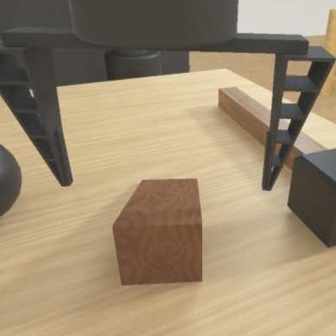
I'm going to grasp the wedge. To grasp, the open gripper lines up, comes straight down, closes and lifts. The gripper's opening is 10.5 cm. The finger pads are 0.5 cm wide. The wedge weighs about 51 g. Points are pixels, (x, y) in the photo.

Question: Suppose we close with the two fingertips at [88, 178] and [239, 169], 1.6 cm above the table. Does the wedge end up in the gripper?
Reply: No
